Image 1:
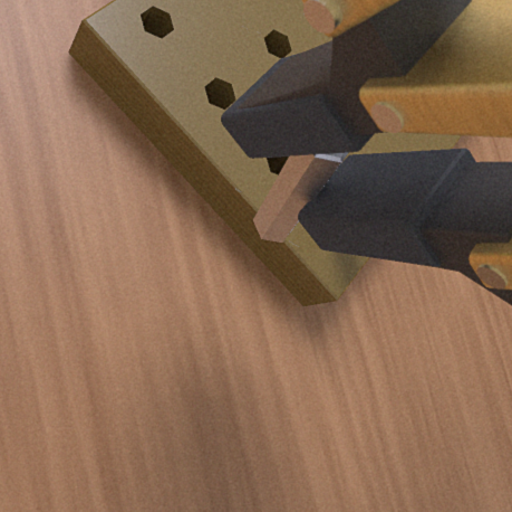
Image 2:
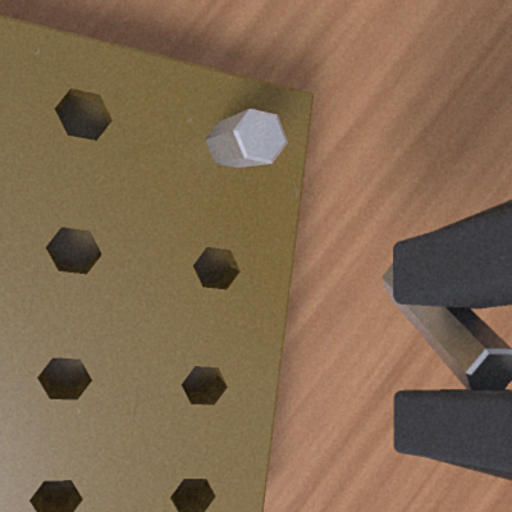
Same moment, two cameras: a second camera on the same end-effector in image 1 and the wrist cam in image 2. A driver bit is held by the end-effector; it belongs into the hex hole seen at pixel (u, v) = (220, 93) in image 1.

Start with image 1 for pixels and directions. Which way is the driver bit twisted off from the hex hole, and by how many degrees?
Counterclockwise, 3°

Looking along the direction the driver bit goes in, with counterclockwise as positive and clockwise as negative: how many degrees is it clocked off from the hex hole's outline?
3°

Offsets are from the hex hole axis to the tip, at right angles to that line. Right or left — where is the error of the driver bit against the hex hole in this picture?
Right

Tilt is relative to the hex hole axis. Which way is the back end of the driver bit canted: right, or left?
It's canted left.

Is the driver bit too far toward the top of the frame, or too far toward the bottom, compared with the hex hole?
Too far toward the bottom

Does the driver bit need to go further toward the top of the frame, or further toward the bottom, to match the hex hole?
Further toward the top

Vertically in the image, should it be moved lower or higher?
Higher

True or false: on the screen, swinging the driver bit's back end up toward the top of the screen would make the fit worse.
True

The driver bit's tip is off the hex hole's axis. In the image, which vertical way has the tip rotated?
Down
